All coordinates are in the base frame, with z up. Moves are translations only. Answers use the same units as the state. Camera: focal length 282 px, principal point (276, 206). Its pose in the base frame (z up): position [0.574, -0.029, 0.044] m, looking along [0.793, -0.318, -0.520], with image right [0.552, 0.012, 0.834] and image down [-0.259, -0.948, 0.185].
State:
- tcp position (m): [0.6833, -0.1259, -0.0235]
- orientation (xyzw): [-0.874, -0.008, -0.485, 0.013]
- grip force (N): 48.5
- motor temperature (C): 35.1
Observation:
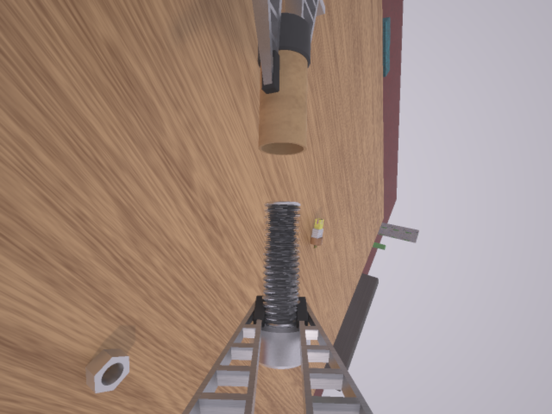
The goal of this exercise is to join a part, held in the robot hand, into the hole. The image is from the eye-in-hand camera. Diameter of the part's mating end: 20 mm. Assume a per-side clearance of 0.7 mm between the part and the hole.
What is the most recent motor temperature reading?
35.1 C

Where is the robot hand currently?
[0.6833, -0.1259, -0.0235]

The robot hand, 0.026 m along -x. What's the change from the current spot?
[-0.0260, 0.0000, 0.0000]
